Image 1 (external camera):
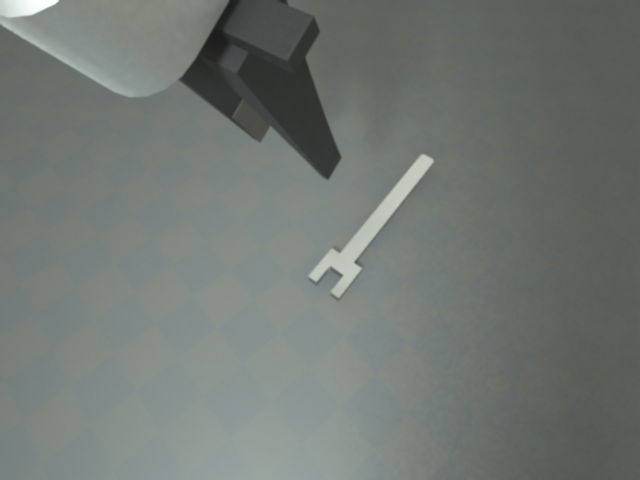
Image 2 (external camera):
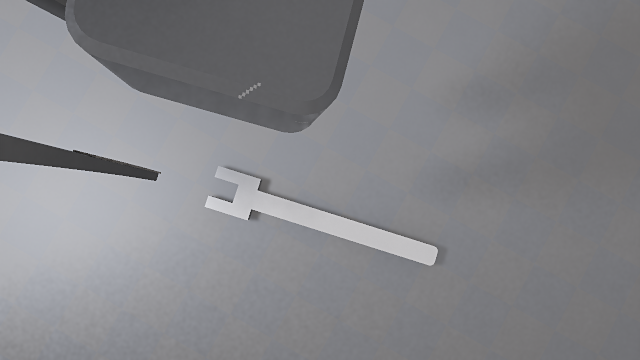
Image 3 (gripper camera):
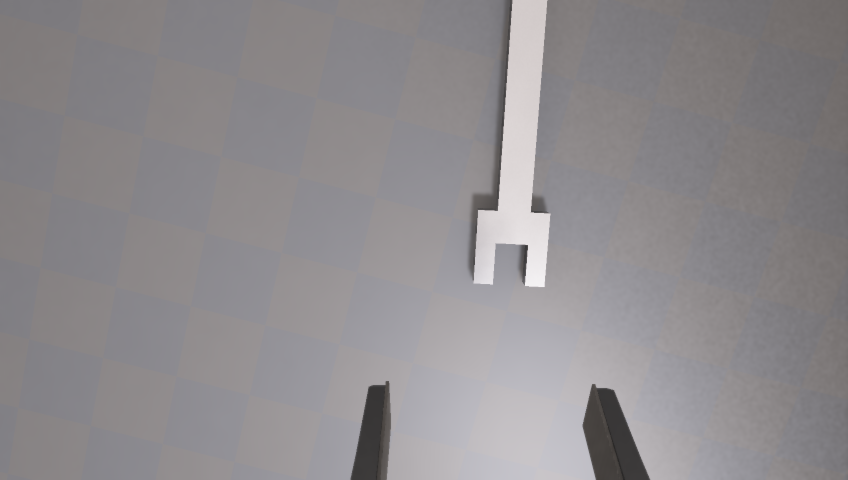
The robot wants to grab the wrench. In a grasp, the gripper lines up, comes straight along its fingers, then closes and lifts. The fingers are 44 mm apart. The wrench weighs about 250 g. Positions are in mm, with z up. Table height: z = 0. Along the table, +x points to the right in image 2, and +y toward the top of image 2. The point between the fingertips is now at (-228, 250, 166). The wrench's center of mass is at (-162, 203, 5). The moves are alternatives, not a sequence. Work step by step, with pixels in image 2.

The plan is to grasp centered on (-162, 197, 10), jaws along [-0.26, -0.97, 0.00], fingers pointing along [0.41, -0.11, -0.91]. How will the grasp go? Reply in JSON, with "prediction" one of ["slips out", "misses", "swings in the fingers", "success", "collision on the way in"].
Open fingertips: (305, 252) and (319, 199)
Their height above the table: 10 mm
Way in: clear.
The fingers overlap it by 2 mm from their tips.
Width at the pads: 16 mm
Once gripped, the pads press on it head-on.
Weight: about 250 g
Center of mass: (312, 218)
The pads can hold that.
Answer: {"prediction": "success"}

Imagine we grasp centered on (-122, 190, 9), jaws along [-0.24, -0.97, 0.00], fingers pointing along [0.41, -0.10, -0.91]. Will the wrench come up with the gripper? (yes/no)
Open fingertips: (355, 260) and (368, 206)
Their height above the table: 9 mm
Way in: clear.
The fingers overlap it by 3 mm from their tips.
Width at the pads: 16 mm
Once gripped, the pads press on it about 5° from head-on.
Weight: about 250 g
Center of mass: (312, 218)
The pads can hold that.
Answer: yes

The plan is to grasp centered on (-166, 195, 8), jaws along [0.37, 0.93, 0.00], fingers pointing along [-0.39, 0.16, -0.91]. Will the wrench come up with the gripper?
Open fingertips: (297, 253) and (317, 202)
Their height above the table: 8 mm
Way in: clear.
The fingers overlap it by 5 mm from their tips.
Width at the pads: 16 mm
Once gripped, the pads press on it head-on.
Weight: about 250 g
Center of mass: (312, 218)
The pads can hold that.
Answer: Yes.

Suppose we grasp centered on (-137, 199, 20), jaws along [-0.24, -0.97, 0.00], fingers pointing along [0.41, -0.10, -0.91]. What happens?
Open fingertips: (337, 251) and (350, 196)
Their height above the table: 20 mm
Way in: clear.
Between the pads: nothing. They close 8 mm short of it.
Answer: The fingers miss it, and close on air.
